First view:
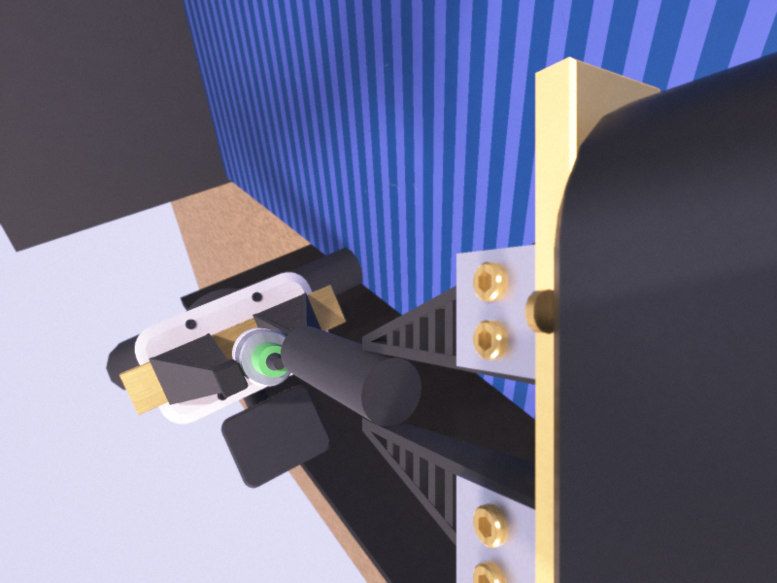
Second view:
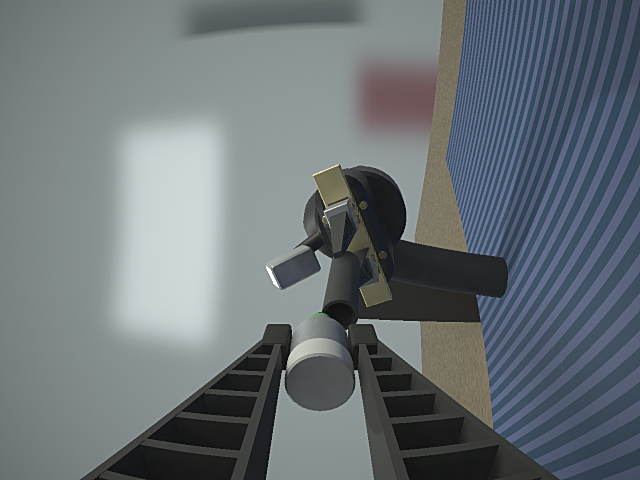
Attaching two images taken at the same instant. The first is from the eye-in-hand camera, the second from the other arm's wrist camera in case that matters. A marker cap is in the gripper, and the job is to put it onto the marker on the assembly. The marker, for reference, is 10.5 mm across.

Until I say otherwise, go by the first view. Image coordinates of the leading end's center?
[304, 351]

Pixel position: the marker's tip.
[279, 364]

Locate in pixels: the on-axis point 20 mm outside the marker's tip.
[293, 371]

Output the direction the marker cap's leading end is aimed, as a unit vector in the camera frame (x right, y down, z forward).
[-0.49, -0.09, 0.87]

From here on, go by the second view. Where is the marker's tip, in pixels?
[319, 315]

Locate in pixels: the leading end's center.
[340, 315]

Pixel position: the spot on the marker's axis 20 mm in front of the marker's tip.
[319, 298]

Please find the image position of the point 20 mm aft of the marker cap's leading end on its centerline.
[342, 290]

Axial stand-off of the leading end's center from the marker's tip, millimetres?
2 mm

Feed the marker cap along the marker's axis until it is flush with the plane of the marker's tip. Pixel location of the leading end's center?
[340, 317]

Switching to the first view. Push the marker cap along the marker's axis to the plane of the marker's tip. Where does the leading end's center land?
[303, 350]

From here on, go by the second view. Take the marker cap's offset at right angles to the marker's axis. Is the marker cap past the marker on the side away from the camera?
Yes

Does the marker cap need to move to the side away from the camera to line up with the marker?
No

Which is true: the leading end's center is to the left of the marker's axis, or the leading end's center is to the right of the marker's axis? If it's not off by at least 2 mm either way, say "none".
right

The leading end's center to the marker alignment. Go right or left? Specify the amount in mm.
8 mm left

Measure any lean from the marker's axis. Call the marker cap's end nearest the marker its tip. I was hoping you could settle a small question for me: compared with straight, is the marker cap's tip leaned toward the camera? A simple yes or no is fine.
No

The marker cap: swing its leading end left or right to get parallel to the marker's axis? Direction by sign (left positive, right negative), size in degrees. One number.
-7

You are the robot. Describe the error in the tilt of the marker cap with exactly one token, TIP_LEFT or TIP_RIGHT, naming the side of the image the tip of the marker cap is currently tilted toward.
TIP_LEFT

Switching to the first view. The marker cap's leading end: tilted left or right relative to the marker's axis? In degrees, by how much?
10 deg left

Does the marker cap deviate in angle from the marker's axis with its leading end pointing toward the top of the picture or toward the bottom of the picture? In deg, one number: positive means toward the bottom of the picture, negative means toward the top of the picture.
-7

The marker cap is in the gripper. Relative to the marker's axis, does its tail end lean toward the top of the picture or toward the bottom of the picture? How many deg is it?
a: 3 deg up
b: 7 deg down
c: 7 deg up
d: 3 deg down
b
